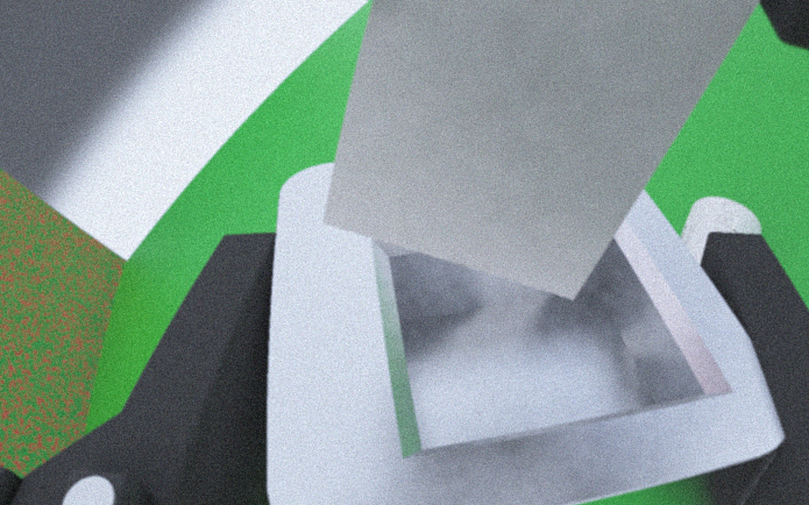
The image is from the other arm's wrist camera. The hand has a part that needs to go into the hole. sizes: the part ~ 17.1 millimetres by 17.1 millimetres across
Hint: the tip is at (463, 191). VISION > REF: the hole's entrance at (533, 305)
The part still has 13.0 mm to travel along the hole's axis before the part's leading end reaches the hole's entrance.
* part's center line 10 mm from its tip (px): (509, 77)
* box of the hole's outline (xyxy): [387, 216, 710, 437]
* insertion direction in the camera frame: [0.00, 0.68, 0.73]
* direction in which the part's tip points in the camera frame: [-0.33, 0.59, 0.74]
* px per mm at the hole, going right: 11.0
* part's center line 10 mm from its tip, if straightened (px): (460, 66)
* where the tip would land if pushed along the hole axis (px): (468, 315)

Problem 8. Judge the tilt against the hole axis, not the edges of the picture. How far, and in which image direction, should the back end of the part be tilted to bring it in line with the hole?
19° to the left

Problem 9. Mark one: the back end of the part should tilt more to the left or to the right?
left

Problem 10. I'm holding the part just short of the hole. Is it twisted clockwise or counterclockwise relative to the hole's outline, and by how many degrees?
Clockwise, 17 degrees.

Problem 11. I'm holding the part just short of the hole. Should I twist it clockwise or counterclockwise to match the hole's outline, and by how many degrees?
Counterclockwise, 17 degrees.

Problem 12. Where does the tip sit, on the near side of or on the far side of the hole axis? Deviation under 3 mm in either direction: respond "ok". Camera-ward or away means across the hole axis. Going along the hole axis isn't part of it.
ok

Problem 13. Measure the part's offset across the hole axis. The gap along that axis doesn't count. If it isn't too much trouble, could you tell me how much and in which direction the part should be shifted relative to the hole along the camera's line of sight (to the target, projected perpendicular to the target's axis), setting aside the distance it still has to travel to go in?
1.5 mm away from the camera

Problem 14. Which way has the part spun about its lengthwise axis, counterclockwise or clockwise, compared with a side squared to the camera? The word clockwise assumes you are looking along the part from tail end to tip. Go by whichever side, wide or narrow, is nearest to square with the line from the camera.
counterclockwise

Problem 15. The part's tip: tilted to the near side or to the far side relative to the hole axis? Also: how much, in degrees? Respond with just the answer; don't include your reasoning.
far side, 4°

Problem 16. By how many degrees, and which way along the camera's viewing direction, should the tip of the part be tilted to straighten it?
4° toward the camera
